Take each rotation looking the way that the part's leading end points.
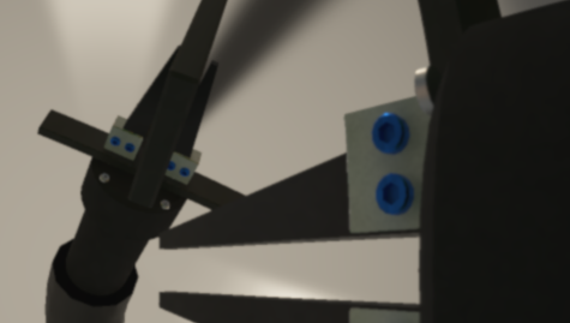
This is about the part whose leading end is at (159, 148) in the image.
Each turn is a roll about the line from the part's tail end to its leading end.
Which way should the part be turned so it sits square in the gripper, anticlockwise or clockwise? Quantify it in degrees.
anticlockwise, 5°
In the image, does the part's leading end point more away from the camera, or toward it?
toward
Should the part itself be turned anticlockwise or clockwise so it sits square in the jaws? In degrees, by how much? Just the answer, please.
anticlockwise, 5°
